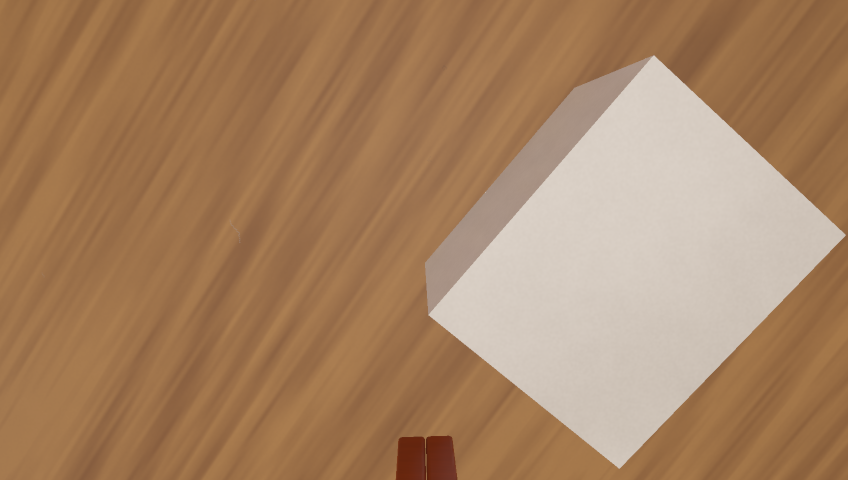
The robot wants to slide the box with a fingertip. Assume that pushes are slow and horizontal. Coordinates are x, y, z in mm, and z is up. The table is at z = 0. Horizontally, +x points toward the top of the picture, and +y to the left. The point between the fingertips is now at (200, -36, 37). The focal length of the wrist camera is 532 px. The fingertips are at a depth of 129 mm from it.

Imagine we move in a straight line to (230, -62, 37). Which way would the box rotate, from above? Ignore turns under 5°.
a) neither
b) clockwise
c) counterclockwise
a
